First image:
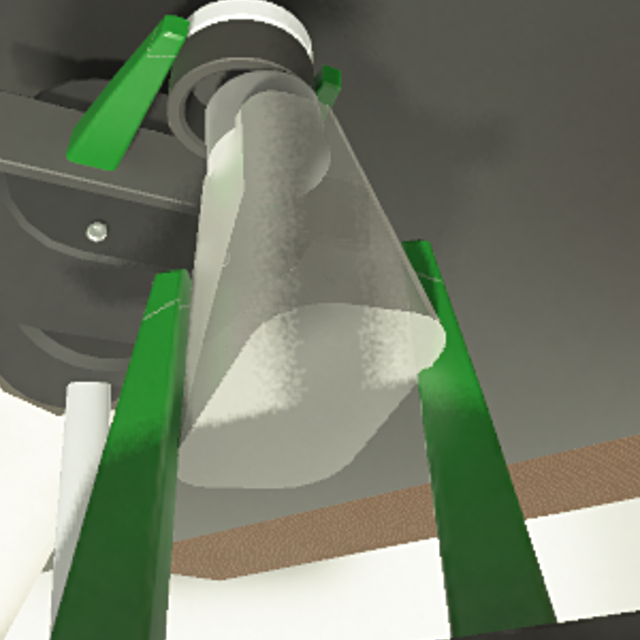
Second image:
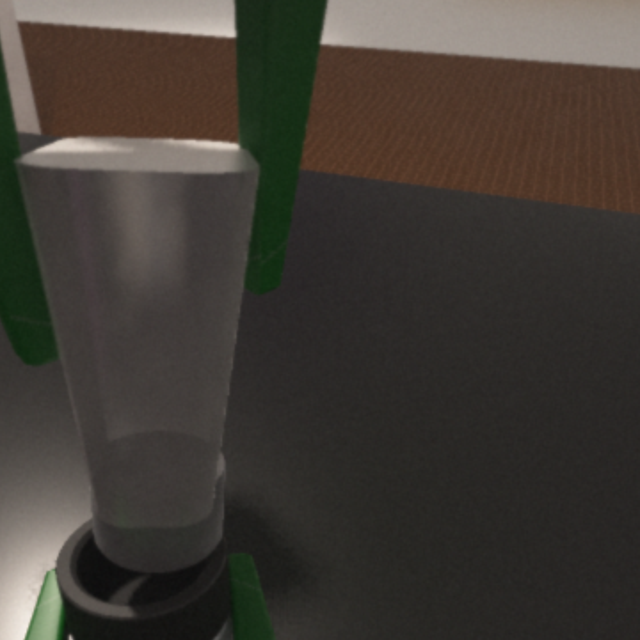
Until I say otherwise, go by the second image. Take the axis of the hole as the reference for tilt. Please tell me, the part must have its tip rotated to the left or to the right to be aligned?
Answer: To the right.
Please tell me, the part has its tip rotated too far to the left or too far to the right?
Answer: Too far to the left.
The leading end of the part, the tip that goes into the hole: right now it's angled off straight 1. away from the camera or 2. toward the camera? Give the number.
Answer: 2
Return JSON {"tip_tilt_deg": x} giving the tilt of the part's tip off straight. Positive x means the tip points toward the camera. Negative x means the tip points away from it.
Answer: {"tip_tilt_deg": 4}
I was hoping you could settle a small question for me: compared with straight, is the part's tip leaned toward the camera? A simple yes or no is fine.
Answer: Yes
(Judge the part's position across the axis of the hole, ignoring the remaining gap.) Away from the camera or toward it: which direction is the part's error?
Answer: Away from the camera.
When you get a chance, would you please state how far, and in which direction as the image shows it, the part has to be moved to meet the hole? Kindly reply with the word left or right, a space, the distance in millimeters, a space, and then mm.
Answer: left 3.8 mm
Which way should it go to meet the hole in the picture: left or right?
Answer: Left
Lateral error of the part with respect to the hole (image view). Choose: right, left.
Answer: Right
